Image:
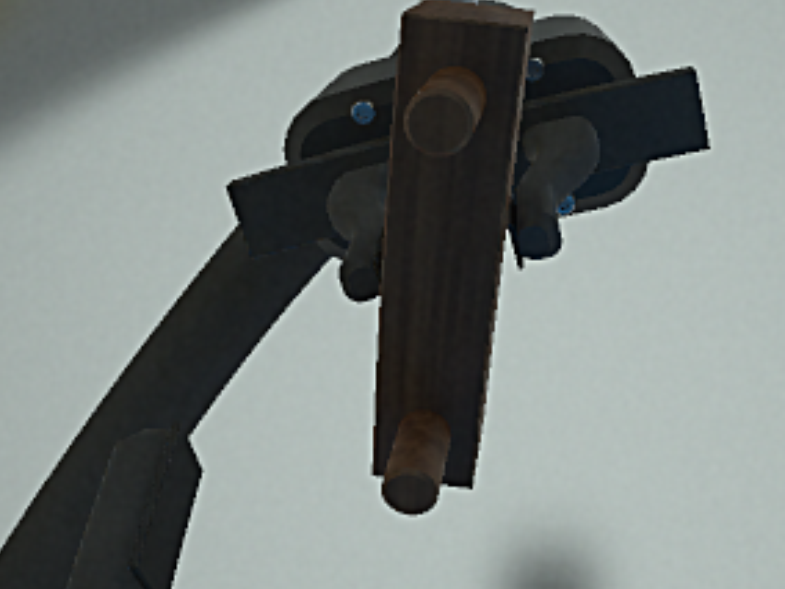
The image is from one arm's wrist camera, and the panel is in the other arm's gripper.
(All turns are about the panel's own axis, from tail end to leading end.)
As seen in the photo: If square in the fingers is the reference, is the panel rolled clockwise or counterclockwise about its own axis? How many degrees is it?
Clockwise, 20°
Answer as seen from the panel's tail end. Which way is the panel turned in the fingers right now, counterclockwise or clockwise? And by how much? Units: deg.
Counterclockwise, 20°
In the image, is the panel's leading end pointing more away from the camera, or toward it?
Toward
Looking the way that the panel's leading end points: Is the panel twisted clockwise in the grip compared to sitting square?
No
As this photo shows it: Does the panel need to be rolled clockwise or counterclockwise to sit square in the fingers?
Counterclockwise
